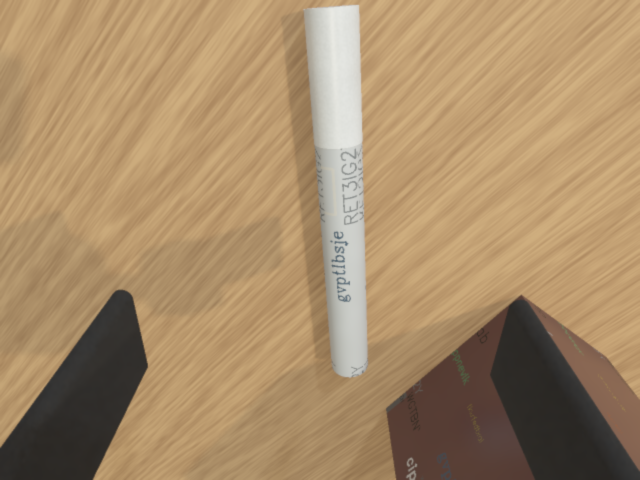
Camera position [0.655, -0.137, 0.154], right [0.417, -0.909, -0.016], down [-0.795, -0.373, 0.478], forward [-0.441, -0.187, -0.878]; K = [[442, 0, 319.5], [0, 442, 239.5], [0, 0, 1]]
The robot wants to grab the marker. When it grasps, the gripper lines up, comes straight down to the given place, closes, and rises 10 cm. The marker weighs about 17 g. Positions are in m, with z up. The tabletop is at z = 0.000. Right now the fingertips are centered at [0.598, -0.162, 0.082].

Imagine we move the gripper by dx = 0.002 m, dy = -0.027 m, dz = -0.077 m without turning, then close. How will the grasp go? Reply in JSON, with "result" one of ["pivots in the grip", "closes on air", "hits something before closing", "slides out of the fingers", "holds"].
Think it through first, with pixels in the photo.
Open fingertips: [291, 217] and [492, 222]
Their height above the table: 0.005 m
Way in: clear.
The fingers overlap it by 0.011 m from their tips.
Width at the pads: 0.015 m
Once gripped, the pads press on it head-on.
Weight: about 17 g
Center of mass: [342, 221], 0.000 m horizontally from the middle of where it's gripped
The pads can hold that.
Answer: {"result": "holds"}
